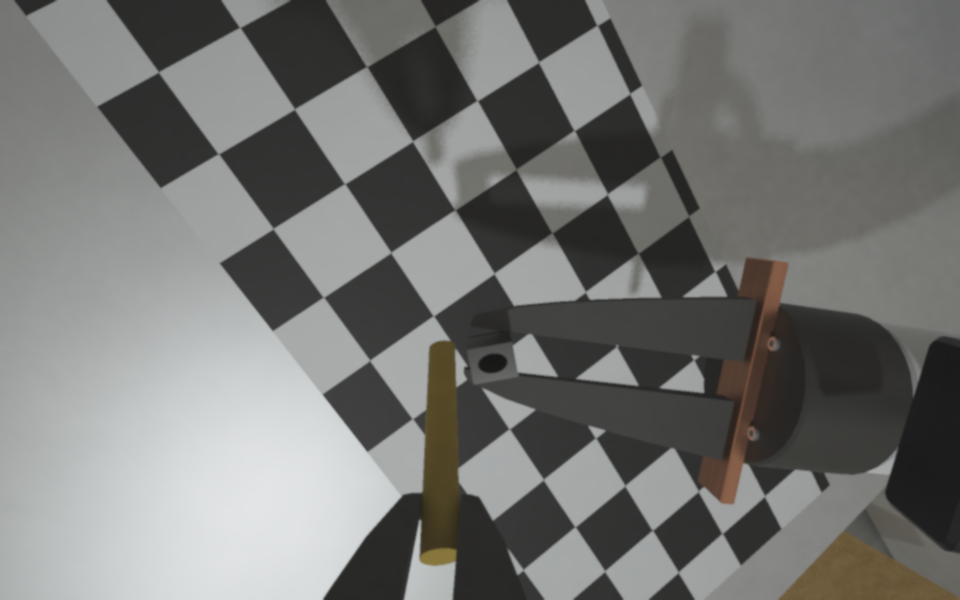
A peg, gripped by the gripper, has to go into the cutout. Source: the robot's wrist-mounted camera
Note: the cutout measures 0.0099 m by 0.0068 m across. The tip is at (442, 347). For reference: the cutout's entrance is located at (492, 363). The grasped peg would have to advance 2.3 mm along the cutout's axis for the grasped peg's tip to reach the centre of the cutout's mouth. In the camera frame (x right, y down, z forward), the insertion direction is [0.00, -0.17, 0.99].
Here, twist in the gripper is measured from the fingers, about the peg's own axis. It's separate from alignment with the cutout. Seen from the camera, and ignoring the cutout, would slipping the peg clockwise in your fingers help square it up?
Yes

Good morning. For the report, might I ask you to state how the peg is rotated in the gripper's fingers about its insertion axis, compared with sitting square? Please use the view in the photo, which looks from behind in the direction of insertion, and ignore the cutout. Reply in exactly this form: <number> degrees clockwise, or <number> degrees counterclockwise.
10 degrees counterclockwise

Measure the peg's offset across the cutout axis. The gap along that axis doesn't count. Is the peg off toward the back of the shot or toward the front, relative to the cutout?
Toward the front

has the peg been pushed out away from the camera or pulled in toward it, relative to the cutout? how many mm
pulled in toward the camera, 5 mm

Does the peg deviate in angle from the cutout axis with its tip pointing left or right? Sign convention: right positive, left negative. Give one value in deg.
-4

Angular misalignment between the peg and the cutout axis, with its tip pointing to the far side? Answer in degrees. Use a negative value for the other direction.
-20

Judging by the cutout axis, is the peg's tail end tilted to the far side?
Yes
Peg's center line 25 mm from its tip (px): (441, 399)
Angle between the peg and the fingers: 17°
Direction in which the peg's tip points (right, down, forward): [-0.06, -0.51, 0.86]
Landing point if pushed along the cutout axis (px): (442, 345)
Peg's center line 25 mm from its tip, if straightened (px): (436, 370)
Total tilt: 21°
